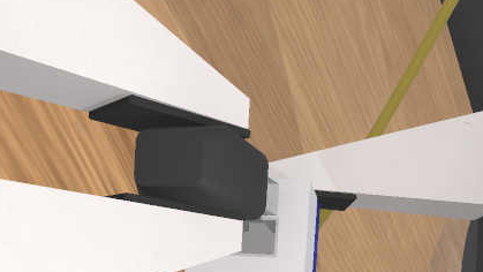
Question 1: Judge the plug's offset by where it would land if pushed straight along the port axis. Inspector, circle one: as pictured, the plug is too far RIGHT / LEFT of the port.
Right
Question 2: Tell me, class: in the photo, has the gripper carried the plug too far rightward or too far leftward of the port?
It has carried it too far rightward.
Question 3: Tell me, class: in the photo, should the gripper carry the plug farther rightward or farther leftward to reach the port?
It should carry it farther leftward.
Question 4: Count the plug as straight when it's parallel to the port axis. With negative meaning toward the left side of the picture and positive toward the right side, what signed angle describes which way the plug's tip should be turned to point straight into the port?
-9°
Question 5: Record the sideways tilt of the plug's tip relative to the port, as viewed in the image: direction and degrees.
Right, 9°
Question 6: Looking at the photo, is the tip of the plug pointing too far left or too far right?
It's pointing too far right.
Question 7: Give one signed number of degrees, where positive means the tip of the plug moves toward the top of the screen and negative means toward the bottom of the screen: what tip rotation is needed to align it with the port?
-3
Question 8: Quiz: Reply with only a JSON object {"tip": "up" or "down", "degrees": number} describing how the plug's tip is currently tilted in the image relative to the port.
{"tip": "up", "degrees": 3}
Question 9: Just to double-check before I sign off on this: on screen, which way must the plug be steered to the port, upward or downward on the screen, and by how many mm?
Downward, 8 mm
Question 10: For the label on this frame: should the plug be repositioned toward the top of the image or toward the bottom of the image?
Bottom
